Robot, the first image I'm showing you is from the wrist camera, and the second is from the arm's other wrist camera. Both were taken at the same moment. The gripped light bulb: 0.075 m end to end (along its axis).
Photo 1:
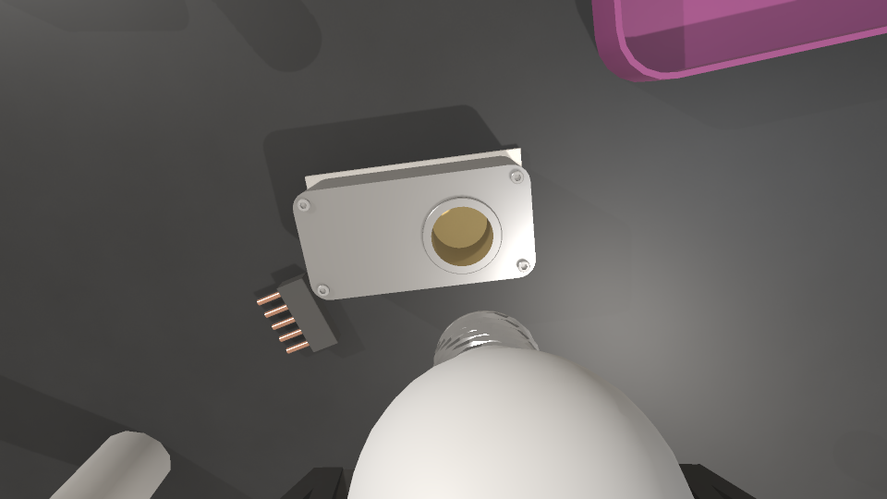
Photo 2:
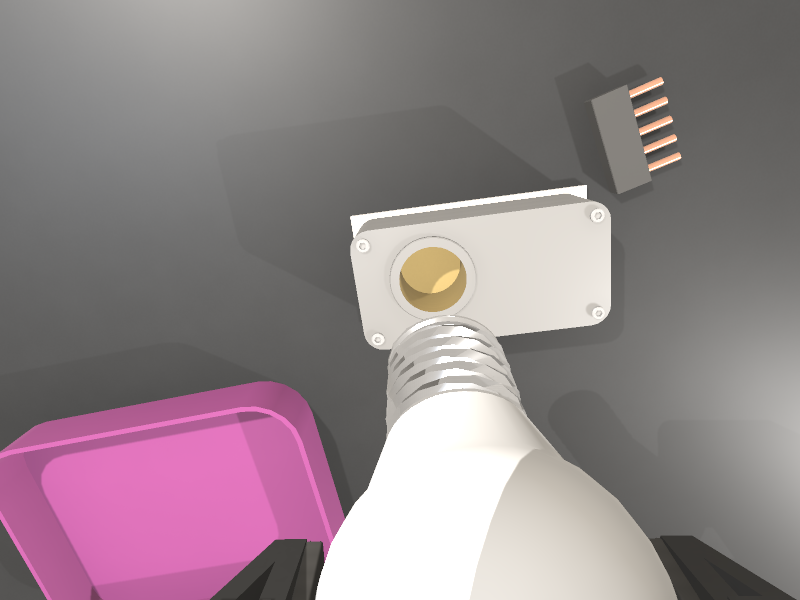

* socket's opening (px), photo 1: [462, 237]
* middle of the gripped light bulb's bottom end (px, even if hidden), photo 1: [485, 358]
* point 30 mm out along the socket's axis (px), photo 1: [466, 260]
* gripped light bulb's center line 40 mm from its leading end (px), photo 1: [502, 454]
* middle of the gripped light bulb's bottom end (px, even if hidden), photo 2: [445, 362]
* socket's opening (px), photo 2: [432, 280]
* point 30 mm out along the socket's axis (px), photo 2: [437, 303]
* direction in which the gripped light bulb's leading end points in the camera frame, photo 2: [-0.03, -0.48, 0.88]
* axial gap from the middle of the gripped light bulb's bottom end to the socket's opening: 87.1 mm
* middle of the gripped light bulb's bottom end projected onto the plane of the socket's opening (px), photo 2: [429, 267]
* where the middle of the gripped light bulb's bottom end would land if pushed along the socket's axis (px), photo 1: [465, 248]
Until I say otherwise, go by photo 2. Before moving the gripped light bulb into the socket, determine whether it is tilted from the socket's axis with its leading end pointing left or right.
left
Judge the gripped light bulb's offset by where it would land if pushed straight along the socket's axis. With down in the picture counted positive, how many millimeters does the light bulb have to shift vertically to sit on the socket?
5.3 mm
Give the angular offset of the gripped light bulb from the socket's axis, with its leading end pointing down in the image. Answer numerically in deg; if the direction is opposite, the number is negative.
-10
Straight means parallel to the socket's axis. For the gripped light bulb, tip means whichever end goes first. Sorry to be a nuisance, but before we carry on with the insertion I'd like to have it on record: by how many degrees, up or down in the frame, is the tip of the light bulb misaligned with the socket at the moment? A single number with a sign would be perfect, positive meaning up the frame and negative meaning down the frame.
+10°
